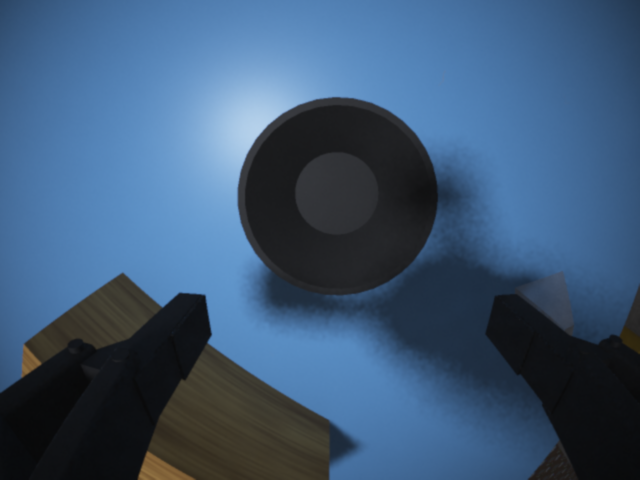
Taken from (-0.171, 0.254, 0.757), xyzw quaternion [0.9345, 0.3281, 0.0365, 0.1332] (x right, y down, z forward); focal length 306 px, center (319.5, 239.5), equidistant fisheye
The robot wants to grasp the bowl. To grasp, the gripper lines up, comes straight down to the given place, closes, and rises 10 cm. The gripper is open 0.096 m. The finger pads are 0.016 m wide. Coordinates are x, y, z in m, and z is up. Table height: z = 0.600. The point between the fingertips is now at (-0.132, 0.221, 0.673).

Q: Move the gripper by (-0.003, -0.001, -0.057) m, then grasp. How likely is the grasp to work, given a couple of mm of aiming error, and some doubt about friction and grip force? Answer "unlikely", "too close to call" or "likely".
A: too close to call

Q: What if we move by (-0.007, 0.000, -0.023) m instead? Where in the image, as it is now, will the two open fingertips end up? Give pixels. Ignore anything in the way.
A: (214, 275) and (454, 278)

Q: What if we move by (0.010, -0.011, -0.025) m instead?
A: (235, 316) and (458, 317)
